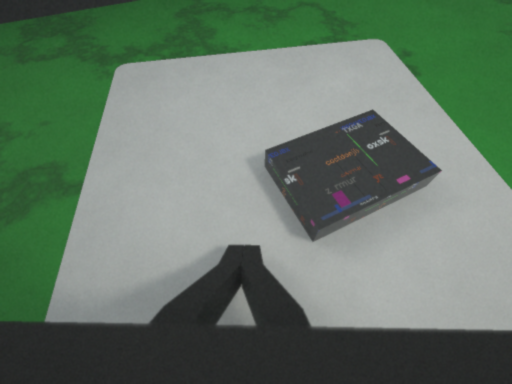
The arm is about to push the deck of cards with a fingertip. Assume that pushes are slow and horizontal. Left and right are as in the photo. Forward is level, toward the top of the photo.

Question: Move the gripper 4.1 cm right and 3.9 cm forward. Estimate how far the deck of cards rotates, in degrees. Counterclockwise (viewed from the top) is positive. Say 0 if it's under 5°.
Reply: 0

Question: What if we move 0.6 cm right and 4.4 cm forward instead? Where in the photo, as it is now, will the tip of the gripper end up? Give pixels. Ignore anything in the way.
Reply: [255, 190]
